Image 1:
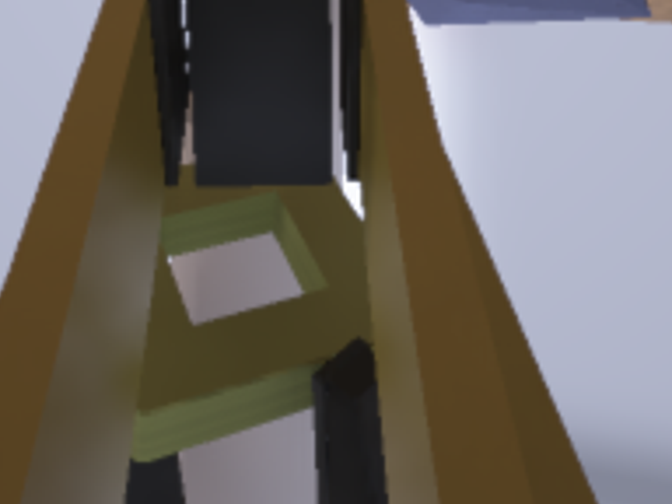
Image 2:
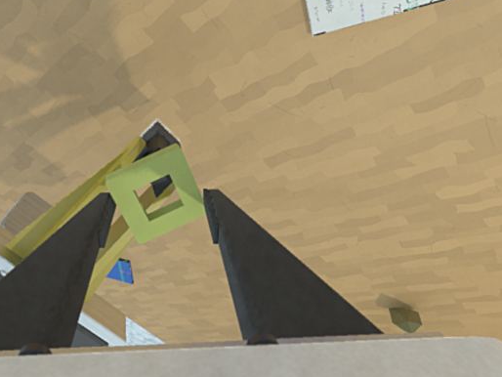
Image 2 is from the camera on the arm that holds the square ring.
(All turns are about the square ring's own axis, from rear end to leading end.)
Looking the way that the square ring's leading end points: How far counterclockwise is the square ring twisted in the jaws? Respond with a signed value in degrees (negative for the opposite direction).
21.3
